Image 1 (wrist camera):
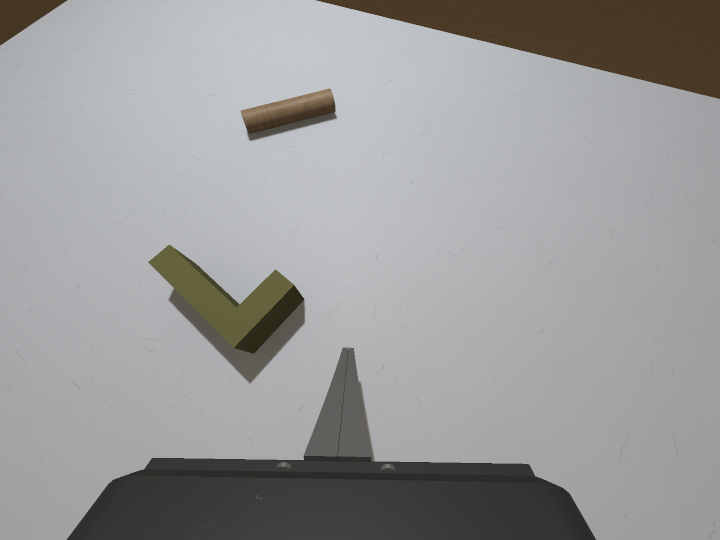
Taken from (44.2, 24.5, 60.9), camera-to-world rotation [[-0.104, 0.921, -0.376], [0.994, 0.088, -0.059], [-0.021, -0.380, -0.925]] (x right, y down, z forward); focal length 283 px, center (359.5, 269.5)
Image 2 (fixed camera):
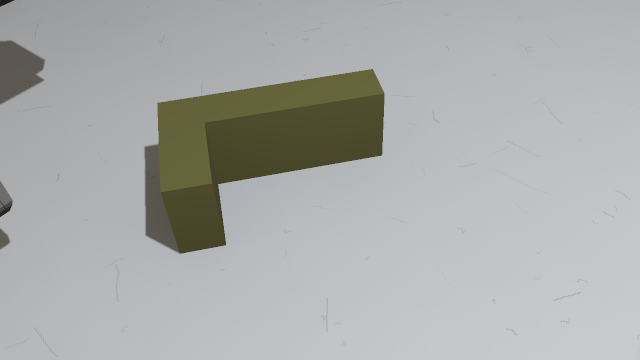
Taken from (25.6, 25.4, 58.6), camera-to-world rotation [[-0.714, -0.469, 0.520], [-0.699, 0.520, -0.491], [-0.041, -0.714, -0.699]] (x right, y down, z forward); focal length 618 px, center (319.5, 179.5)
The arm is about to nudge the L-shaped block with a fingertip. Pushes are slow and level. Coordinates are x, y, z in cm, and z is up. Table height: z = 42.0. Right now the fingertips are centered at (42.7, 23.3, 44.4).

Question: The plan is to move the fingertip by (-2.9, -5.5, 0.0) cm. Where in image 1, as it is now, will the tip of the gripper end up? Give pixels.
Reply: (265, 297)

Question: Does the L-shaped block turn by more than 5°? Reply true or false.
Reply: true

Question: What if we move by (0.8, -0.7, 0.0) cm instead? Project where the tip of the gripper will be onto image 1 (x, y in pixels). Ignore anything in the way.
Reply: (334, 369)

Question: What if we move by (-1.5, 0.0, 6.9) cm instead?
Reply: (342, 291)

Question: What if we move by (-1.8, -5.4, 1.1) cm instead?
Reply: (255, 309)

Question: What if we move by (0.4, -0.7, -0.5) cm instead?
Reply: (336, 362)
